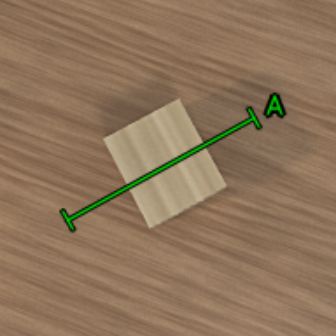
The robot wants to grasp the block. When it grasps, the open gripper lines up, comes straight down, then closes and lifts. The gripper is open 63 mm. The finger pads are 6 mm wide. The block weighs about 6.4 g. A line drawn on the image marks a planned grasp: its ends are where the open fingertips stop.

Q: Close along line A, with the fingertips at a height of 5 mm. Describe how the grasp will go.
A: It's held firmly, and lifts cleanly.
